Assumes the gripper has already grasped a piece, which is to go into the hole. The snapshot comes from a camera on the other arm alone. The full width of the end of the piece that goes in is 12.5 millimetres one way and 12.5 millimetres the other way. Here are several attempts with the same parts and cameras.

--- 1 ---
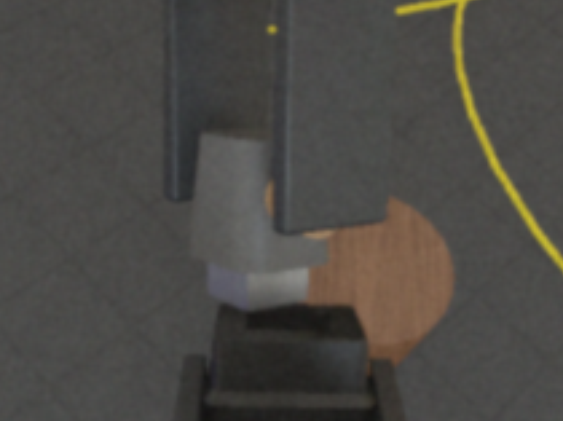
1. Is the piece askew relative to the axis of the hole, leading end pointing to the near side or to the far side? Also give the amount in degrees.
3.1° to the far side

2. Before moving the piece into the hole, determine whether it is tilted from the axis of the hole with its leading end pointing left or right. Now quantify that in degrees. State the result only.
0.0°

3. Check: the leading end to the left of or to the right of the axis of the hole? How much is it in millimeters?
5.5 mm left

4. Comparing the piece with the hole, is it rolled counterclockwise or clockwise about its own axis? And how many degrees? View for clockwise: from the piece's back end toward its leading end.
35.3° counterclockwise

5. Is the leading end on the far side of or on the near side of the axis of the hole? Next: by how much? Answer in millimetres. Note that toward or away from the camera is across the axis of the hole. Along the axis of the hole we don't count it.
7.5 mm to the far side

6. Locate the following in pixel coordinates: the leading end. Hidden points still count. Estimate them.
(256, 297)

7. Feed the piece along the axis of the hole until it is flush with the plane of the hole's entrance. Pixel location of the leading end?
(256, 308)

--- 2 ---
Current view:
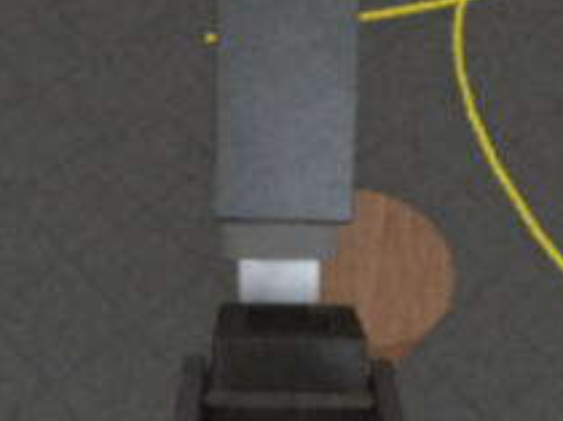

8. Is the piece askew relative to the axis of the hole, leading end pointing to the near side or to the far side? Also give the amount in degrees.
3.7° to the near side

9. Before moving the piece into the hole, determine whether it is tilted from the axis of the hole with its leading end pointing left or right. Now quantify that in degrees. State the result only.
0.4° right

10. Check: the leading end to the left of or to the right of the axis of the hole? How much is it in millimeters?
1.9 mm left

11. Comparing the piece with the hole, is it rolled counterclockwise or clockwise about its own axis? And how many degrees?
0.0°

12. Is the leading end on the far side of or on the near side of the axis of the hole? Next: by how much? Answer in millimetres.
2.8 mm to the far side

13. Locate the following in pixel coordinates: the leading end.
(278, 297)

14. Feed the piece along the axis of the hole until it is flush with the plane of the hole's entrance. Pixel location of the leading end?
(277, 315)

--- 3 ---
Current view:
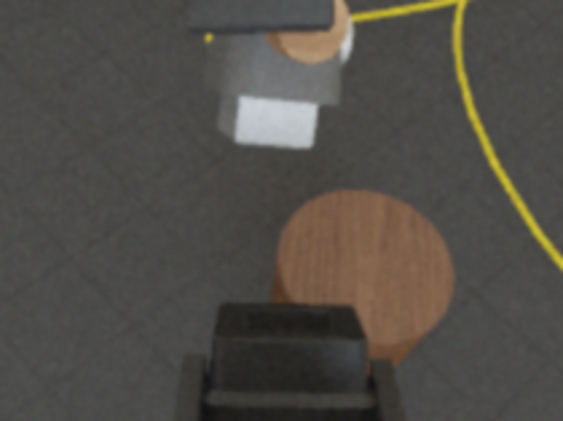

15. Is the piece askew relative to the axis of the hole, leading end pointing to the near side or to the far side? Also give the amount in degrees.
5.3° to the far side

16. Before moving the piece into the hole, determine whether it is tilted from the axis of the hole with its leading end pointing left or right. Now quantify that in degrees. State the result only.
6.1° left

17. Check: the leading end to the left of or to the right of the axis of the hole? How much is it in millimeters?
4.8 mm left

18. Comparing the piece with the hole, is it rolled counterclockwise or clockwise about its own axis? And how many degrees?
16.1° counterclockwise

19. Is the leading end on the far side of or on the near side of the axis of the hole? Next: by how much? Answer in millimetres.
1.6 mm to the far side

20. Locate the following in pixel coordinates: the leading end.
(263, 138)

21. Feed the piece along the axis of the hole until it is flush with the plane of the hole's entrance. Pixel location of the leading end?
(260, 316)

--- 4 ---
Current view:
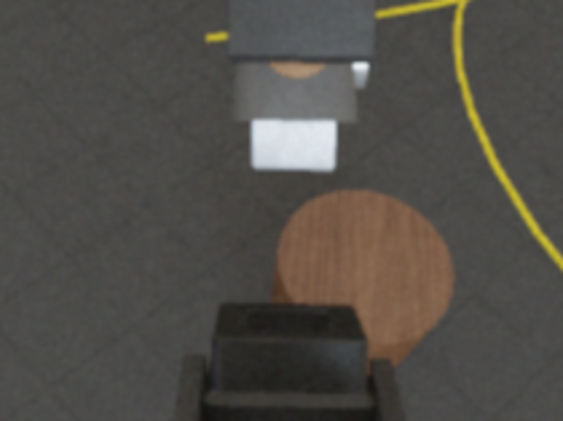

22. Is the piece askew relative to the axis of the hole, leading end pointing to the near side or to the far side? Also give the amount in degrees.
0.0°

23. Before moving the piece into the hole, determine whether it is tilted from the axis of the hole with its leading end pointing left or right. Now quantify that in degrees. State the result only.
0.0°

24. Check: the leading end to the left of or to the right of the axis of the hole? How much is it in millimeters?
0.0 mm

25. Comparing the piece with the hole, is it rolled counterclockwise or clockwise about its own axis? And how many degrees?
0.0°

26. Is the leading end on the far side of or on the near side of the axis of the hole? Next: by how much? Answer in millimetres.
0.0 mm

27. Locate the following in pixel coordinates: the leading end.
(292, 166)

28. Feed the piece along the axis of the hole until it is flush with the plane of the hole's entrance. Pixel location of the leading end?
(288, 319)

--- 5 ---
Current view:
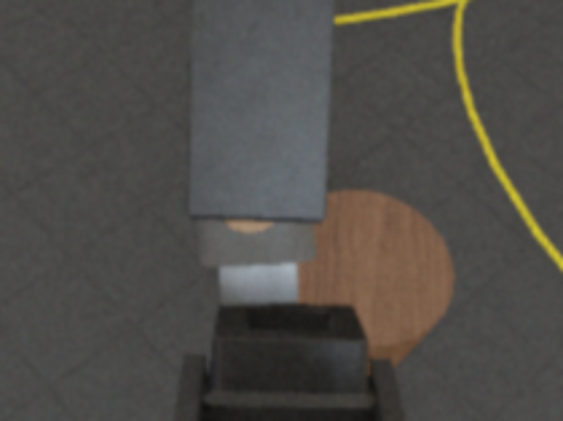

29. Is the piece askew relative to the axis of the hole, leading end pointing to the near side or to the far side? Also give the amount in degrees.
0.6° to the far side

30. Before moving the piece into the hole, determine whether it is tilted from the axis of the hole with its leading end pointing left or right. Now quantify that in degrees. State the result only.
4.1° right

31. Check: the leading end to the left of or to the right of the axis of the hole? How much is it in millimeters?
4.7 mm left

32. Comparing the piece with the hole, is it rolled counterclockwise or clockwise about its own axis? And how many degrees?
2.2° clockwise

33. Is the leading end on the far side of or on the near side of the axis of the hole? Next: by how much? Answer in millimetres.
5.1 mm to the far side

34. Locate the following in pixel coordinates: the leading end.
(261, 295)

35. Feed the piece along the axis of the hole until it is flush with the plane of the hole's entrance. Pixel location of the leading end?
(260, 311)

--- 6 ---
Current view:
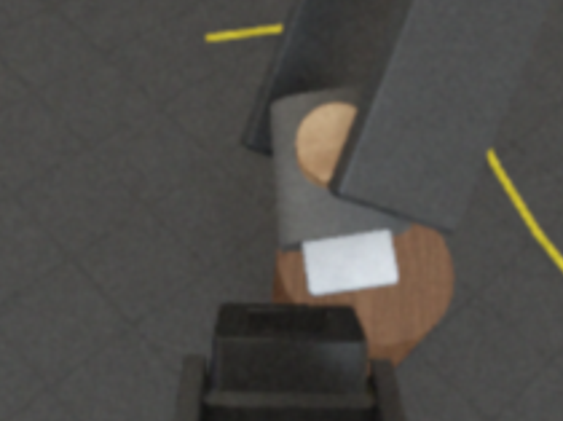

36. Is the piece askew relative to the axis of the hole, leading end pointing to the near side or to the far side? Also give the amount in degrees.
13.6° to the near side

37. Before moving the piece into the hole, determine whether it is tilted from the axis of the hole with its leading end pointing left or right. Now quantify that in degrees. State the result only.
10.5° right

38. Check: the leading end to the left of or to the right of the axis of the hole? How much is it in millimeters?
9.8 mm right

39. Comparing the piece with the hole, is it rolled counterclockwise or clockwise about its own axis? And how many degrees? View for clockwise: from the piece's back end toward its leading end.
1.0° clockwise

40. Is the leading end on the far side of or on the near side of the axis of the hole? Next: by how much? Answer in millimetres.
12.2 mm to the near side

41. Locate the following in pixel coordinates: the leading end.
(351, 289)

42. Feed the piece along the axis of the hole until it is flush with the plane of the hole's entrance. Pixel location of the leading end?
(349, 341)

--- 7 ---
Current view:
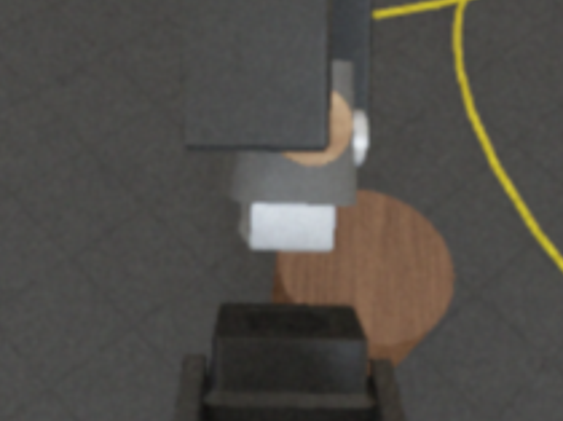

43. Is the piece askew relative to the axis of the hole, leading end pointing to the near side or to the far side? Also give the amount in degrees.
0.2° to the near side

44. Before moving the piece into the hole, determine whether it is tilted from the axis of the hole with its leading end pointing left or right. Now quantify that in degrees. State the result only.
1.8° left

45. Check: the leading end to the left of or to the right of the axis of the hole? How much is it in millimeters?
1.0 mm left

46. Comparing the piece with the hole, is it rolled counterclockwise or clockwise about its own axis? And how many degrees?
9.0° counterclockwise

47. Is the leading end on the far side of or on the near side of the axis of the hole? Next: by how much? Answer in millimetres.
4.8 mm to the near side

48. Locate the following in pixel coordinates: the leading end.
(284, 243)

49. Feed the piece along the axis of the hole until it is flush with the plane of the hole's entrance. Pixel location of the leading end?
(282, 326)

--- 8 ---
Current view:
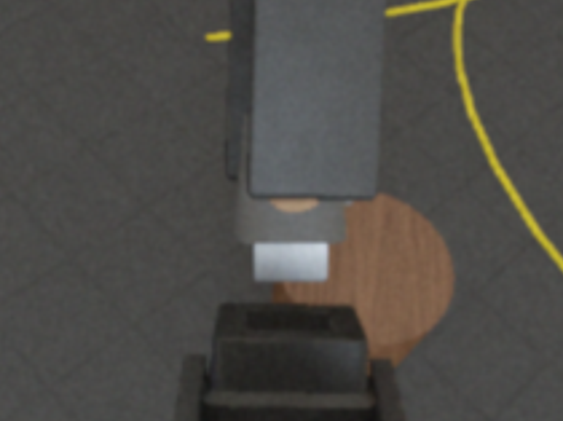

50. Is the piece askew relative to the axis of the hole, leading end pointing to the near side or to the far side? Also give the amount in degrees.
0.8° to the far side

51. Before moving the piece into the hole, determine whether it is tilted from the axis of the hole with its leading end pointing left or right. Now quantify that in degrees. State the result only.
0.9° right

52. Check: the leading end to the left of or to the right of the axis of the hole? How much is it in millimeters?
0.2 mm left

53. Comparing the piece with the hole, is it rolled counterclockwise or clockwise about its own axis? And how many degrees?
1.5° counterclockwise

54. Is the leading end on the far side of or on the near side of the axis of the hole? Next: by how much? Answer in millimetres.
14.0 mm to the far side

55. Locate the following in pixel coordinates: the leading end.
(288, 274)

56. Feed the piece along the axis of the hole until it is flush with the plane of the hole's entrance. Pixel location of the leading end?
(287, 300)
